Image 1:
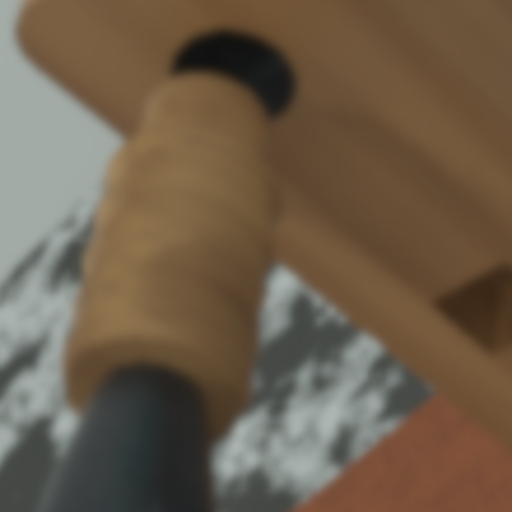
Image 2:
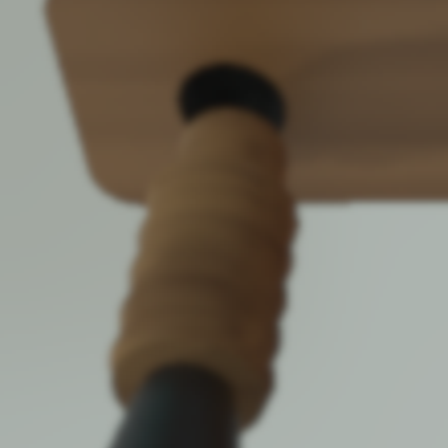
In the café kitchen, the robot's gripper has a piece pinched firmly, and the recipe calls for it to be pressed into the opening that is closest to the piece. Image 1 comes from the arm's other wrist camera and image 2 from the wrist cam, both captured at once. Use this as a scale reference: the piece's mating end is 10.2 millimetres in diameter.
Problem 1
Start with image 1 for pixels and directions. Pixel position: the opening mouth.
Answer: [234, 79]

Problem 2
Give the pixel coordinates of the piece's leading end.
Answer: [208, 121]

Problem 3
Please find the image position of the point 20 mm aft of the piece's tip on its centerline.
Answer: [175, 289]

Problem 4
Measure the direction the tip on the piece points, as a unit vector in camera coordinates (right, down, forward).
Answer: [-0.01, -0.79, 0.62]

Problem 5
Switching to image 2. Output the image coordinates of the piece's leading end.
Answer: [236, 151]

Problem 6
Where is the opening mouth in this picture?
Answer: [232, 106]

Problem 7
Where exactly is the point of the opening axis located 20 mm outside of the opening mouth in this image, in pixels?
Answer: [211, 250]

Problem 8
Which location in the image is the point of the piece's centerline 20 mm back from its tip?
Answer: [207, 298]

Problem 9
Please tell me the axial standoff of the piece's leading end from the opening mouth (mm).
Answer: 3.2

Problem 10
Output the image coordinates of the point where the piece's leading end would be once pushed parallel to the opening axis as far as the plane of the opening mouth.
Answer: [238, 130]

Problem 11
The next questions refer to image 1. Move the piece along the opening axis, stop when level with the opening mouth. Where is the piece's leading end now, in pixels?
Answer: [212, 96]

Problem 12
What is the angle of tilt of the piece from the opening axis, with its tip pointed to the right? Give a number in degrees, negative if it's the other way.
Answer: 2

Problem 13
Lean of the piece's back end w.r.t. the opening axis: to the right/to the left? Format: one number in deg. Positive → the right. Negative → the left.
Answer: -2

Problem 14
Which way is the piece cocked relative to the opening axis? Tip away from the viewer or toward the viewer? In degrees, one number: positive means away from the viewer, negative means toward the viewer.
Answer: 1

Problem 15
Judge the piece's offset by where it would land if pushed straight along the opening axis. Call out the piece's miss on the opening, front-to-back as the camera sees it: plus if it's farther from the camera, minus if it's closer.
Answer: +2.3 mm

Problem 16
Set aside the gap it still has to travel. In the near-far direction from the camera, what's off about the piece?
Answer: It's too far from the camera.
